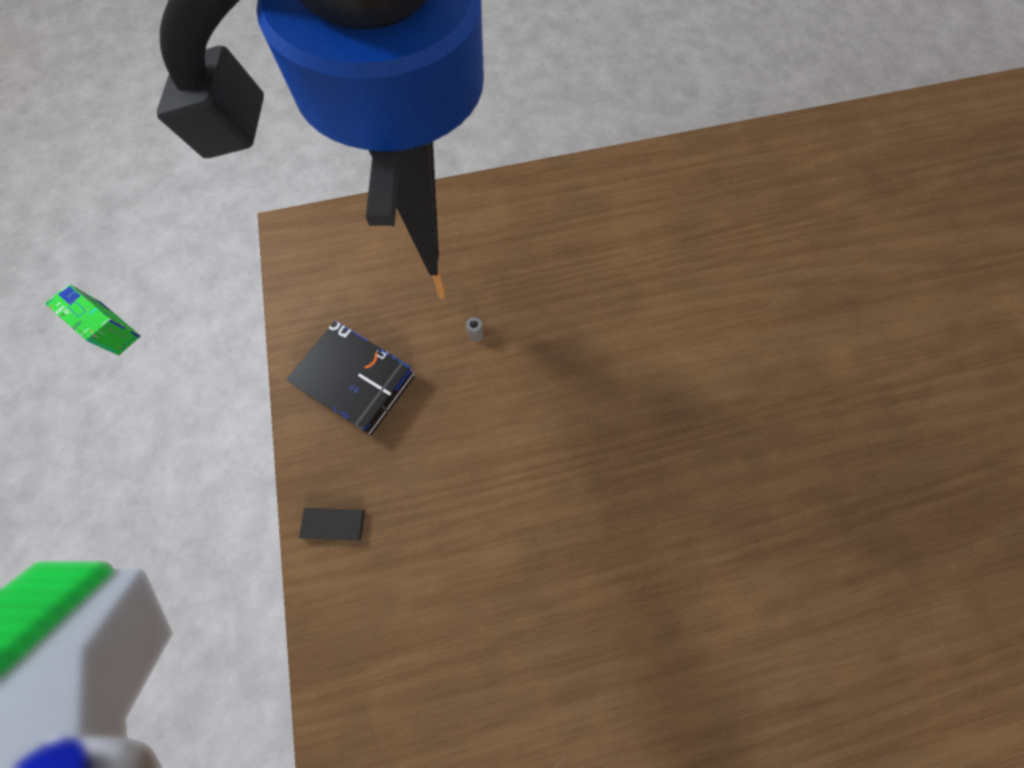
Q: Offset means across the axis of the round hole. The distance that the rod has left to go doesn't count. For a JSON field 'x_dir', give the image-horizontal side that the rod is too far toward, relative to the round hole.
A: left

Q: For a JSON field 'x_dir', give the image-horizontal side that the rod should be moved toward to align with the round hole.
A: right

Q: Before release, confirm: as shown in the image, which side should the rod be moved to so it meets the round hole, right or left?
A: Right

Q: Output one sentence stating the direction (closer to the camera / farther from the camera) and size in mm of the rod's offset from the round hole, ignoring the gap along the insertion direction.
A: The rod is 25 mm farther from the camera.

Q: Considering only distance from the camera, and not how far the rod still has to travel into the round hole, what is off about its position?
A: It is too far from the camera
